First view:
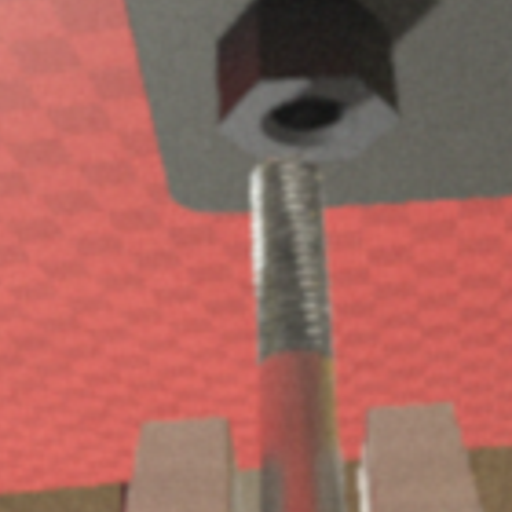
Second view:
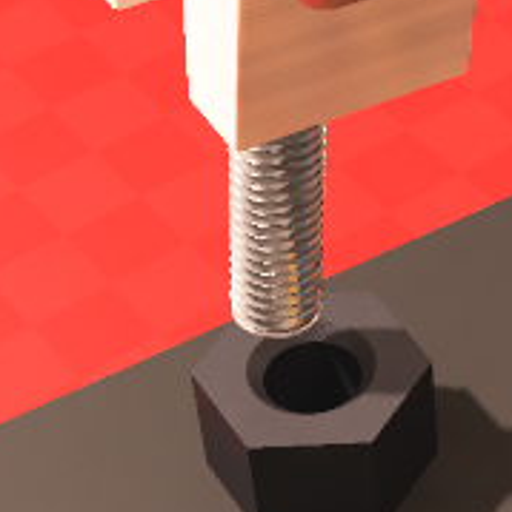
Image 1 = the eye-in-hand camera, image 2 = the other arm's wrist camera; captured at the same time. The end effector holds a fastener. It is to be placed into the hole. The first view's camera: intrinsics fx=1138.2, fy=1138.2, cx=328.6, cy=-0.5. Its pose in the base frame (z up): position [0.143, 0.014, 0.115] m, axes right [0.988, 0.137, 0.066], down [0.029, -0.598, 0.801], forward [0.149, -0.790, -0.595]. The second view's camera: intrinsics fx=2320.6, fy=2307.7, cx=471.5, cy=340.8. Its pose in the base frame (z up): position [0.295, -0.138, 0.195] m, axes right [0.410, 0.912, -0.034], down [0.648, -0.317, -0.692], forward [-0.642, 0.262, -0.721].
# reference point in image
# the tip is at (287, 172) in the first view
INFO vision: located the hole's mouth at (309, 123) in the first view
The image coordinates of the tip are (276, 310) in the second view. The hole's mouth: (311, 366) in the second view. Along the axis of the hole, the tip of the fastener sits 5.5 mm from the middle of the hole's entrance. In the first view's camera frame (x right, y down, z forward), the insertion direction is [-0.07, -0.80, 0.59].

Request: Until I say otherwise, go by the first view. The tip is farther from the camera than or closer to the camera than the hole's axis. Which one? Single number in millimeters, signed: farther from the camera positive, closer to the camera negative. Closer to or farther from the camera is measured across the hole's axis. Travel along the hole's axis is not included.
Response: 1
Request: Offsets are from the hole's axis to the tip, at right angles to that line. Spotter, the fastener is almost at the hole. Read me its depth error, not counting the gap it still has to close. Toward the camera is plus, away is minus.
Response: -1 mm
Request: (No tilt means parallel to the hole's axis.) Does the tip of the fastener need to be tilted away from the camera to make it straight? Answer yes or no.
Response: no
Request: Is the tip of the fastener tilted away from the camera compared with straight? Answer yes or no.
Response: yes
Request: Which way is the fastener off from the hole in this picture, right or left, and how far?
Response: Left, 3 mm
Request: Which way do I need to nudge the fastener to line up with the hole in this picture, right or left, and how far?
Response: Right, 3 mm
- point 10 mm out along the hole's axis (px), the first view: (314, 201)
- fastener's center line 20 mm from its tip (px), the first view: (294, 337)
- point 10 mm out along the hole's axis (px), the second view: (301, 286)
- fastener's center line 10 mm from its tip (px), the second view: (276, 221)
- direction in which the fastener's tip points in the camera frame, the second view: [-0.06, 0.74, 0.67]
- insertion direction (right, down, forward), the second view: [0.03, 0.69, 0.72]
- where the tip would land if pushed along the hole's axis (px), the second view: (282, 354)
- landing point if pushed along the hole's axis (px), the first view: (285, 130)
